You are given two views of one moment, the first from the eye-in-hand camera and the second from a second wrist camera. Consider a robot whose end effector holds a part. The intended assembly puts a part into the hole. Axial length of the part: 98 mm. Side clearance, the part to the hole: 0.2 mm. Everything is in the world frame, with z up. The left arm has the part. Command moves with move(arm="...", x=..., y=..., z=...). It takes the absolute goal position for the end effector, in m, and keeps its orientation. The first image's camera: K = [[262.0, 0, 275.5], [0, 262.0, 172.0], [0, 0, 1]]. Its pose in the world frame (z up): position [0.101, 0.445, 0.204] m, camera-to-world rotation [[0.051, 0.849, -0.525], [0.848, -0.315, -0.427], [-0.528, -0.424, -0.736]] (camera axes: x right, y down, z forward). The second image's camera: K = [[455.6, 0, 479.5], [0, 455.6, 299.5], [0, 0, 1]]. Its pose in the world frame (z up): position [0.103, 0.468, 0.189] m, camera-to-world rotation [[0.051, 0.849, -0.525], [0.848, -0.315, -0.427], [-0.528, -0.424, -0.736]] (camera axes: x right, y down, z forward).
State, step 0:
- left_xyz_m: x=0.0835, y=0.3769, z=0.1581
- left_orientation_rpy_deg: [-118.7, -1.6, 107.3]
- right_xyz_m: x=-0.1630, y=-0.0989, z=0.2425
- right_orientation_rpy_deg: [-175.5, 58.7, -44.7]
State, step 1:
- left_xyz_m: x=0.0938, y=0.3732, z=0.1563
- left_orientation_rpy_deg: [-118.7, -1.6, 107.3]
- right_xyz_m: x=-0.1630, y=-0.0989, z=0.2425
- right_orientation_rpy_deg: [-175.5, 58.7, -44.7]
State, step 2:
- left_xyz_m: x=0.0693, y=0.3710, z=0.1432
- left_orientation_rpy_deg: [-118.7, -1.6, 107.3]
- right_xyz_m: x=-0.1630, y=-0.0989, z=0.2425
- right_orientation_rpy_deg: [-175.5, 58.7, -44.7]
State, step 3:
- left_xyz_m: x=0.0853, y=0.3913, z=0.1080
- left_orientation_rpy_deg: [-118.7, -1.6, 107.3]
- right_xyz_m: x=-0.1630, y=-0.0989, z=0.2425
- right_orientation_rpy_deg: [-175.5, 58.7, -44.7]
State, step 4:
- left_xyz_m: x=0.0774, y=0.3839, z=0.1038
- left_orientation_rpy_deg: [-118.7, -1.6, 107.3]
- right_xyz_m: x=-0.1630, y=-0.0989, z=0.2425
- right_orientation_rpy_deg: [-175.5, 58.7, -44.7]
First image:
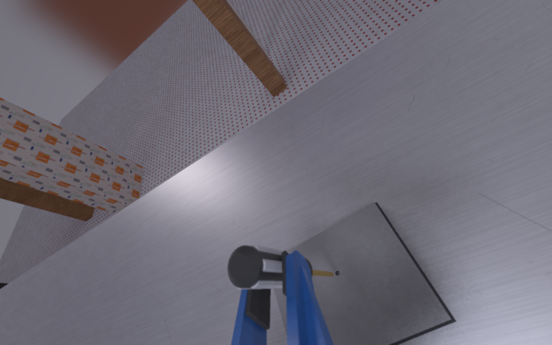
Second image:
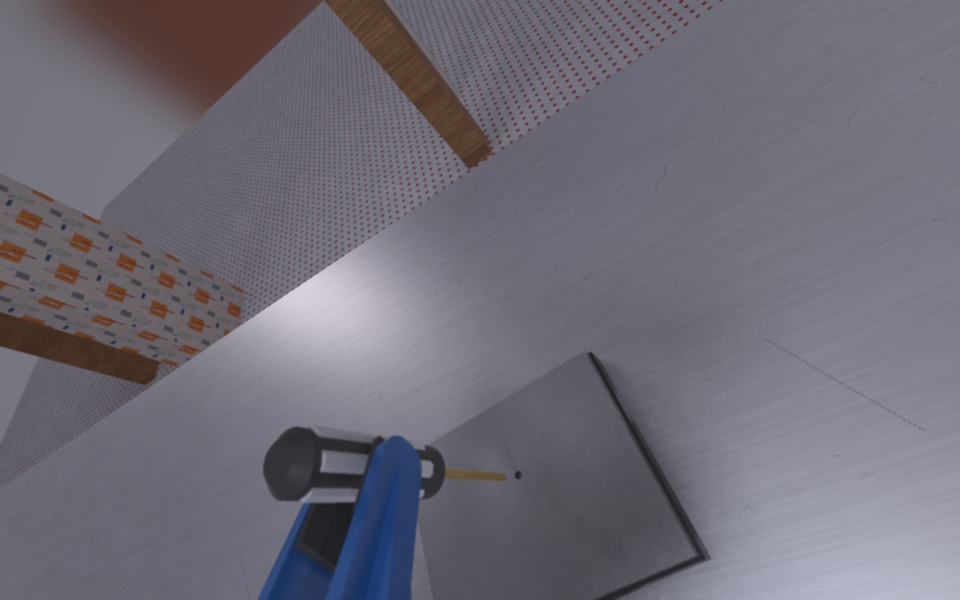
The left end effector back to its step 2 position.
move(arm="left", x=0.0693, y=0.3710, z=0.1432)
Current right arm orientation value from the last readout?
[-175.5, 58.7, -44.7]
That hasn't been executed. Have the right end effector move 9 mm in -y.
move(arm="right", x=-0.1630, y=-0.1079, z=0.2425)
